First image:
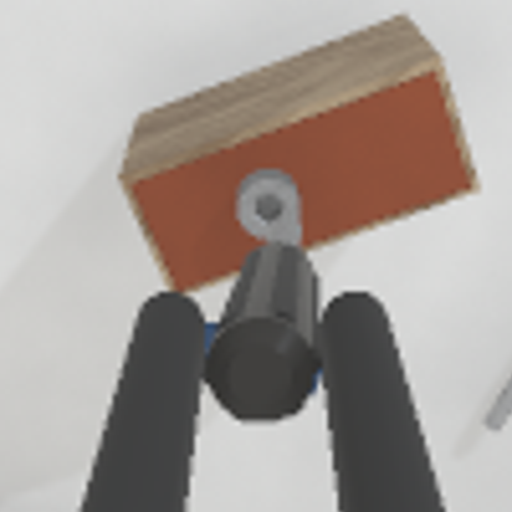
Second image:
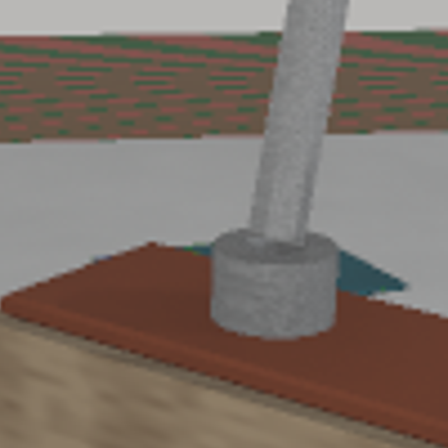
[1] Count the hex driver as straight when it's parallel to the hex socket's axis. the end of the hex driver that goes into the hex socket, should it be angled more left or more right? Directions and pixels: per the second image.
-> right
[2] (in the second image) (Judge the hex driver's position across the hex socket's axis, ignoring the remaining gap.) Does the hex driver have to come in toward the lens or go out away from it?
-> out
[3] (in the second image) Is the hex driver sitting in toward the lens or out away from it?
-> in
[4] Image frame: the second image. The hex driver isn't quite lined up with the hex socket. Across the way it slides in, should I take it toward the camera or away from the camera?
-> away
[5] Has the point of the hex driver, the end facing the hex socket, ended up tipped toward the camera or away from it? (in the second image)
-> Toward the camera
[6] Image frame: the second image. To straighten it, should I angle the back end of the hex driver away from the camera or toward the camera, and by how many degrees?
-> Toward the camera, 10 degrees
